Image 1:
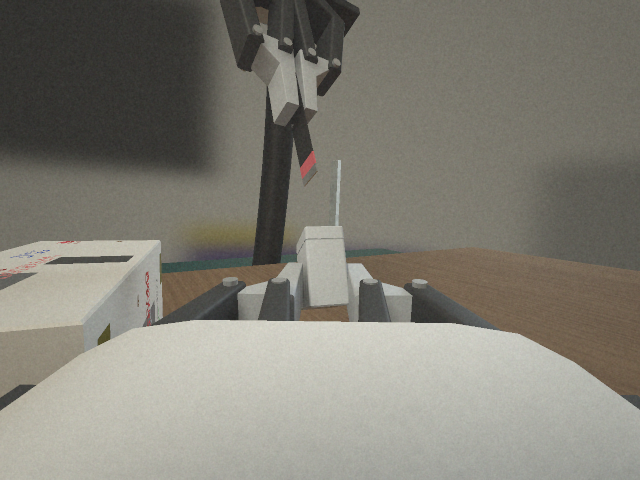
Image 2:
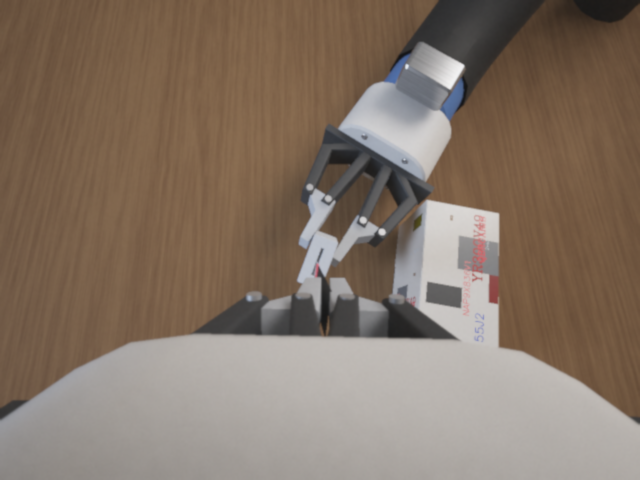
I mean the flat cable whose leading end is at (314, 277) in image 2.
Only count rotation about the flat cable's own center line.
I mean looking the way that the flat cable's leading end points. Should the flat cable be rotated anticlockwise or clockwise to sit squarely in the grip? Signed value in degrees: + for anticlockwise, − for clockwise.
7

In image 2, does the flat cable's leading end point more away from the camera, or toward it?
away

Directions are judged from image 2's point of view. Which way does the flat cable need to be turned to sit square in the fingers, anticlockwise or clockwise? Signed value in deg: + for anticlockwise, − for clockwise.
7

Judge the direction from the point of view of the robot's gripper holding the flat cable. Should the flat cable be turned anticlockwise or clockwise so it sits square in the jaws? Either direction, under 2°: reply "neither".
anticlockwise

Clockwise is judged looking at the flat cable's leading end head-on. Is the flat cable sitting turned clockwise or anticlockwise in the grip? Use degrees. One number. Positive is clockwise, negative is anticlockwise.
-7
